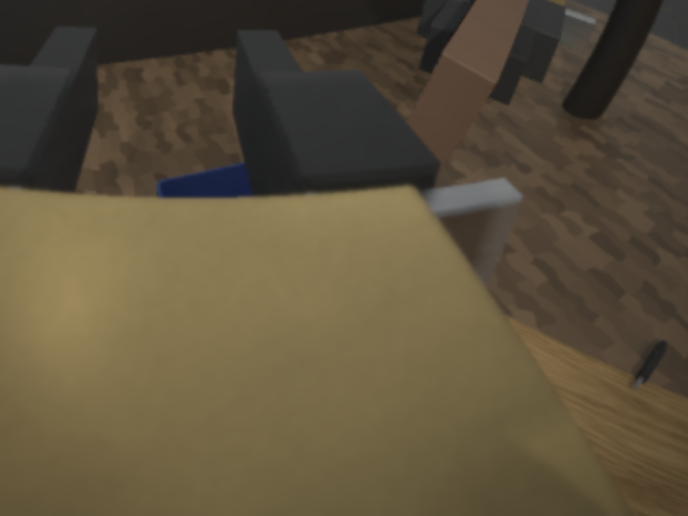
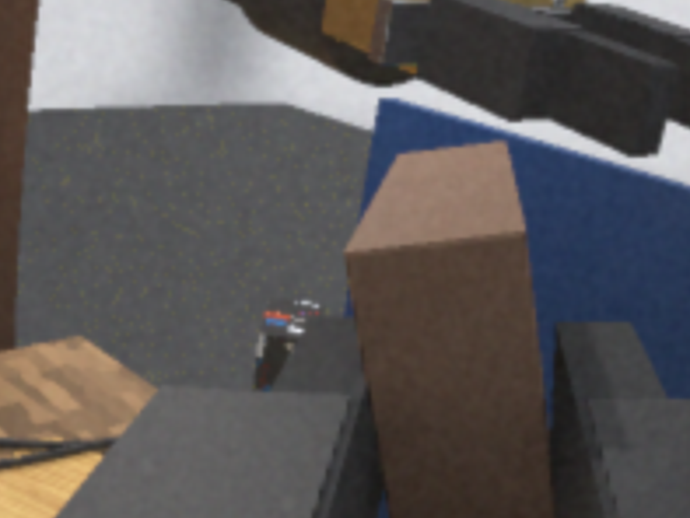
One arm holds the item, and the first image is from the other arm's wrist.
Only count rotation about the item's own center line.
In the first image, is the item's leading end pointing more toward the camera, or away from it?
Toward

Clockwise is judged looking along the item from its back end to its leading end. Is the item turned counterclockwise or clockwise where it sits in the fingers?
Counterclockwise

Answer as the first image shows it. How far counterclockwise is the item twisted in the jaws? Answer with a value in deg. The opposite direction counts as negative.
-8.3

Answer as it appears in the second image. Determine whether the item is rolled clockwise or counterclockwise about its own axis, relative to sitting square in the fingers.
Counterclockwise

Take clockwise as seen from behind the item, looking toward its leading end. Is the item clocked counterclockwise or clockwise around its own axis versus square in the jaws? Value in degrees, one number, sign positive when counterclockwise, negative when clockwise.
8.3
